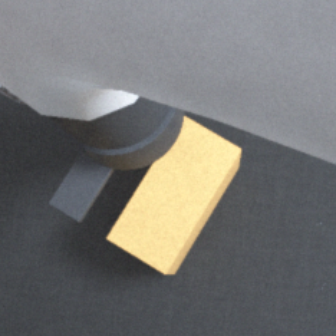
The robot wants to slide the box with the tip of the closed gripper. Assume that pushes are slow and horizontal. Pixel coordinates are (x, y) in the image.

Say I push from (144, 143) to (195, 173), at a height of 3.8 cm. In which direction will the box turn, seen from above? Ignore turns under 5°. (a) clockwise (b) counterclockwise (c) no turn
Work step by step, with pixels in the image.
In the image, it goes mostly right.
The center of mass is at (178, 199).
The push's line passes above the center of mass.
Pushing right, above the center of mass, turns it clockwise.
Answer: a
